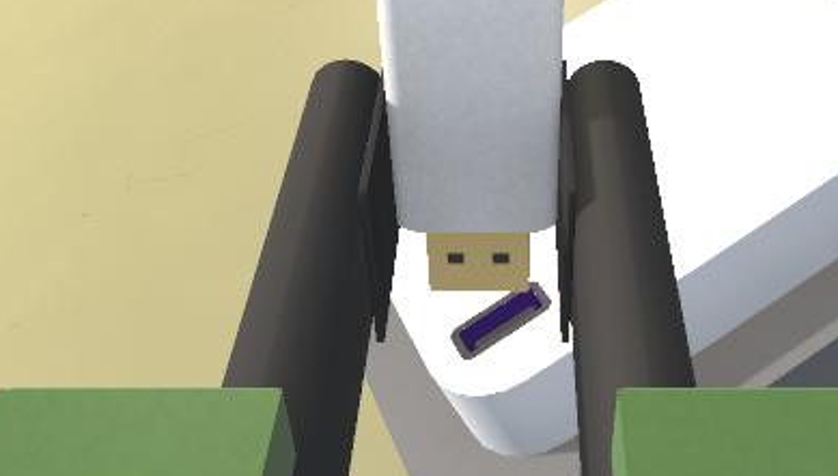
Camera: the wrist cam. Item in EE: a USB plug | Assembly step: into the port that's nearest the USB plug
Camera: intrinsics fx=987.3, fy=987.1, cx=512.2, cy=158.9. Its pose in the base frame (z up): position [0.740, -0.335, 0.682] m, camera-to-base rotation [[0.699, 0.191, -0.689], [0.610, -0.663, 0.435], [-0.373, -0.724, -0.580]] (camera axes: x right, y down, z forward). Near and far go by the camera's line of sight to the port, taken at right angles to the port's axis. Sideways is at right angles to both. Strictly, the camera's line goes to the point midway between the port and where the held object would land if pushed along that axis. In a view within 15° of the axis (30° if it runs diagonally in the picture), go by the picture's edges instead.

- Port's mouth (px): (500, 319)
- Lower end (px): (479, 279)
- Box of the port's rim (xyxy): [457, 286, 544, 354]
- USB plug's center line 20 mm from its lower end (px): (476, 148)
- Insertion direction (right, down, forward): [0.37, 0.72, 0.58]
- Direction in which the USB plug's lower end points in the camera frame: [0.00, 0.79, 0.61]
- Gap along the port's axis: 1.58 cm
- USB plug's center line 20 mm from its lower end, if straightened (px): (408, 161)
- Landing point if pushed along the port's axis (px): (527, 358)
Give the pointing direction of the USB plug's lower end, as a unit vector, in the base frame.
[-0.27, -0.26, -0.93]
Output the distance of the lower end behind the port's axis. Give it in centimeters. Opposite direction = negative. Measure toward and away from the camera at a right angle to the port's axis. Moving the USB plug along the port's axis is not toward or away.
-0.90
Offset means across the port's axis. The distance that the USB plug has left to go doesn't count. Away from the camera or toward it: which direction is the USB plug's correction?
Away from the camera.
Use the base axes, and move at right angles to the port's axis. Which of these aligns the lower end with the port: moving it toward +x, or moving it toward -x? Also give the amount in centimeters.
0.82 cm -x
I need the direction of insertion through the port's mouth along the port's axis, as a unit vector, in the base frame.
[0.00, 0.00, -1.00]
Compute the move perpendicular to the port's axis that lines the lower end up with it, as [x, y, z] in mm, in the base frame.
[-8.2, 3.6, 0.0]
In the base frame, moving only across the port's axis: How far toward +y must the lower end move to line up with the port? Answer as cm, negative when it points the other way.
0.36
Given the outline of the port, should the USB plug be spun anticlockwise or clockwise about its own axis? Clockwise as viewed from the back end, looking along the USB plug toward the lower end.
Anticlockwise
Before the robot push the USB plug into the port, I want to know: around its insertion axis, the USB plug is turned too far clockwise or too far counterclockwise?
Too far clockwise
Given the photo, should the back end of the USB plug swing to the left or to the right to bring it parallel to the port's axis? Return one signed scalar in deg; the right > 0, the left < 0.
-21
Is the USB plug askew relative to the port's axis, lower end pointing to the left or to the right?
Left
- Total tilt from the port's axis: 22°
